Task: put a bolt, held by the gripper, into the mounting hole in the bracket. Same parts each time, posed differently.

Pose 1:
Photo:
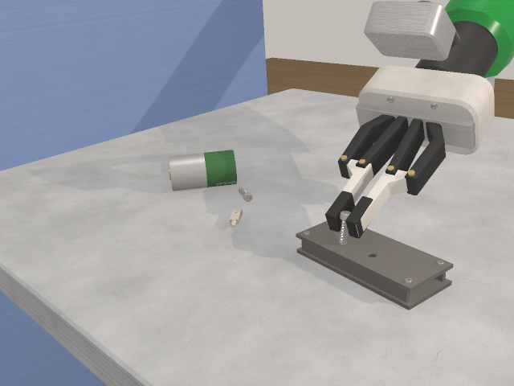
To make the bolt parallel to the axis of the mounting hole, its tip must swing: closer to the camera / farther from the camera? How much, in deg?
6° farther

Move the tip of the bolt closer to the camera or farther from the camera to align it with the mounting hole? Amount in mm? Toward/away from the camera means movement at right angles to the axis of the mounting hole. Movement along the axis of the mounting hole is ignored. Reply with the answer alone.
13.6 mm closer

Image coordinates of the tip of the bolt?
[342, 243]

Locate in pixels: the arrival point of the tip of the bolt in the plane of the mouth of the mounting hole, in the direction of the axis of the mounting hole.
[342, 244]

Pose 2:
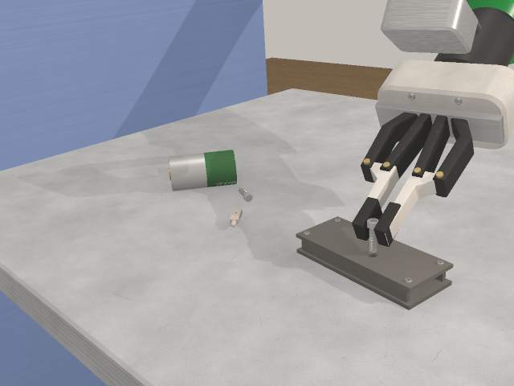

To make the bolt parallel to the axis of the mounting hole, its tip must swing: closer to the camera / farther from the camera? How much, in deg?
0°

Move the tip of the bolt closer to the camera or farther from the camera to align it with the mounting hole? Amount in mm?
1.1 mm closer

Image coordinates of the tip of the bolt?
[372, 251]

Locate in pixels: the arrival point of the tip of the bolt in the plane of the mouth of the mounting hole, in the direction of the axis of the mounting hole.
[372, 254]

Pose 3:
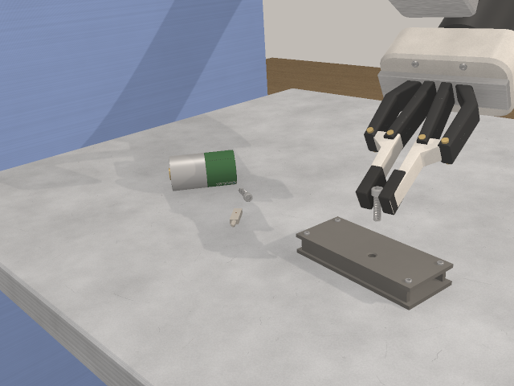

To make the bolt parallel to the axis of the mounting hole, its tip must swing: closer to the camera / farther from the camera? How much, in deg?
0°

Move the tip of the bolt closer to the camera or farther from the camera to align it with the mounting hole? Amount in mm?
2.8 mm closer

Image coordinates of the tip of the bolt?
[377, 220]

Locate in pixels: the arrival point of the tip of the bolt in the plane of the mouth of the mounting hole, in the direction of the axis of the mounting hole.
[376, 253]

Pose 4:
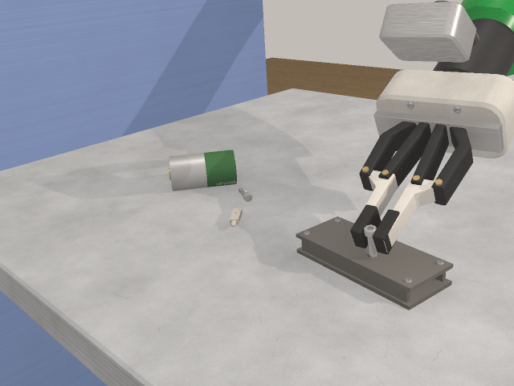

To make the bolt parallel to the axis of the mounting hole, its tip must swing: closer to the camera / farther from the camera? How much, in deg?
12° closer

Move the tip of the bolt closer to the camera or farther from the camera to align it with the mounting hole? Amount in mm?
1.2 mm farther

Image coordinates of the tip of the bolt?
[373, 254]

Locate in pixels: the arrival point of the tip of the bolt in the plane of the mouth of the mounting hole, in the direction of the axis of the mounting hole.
[373, 255]
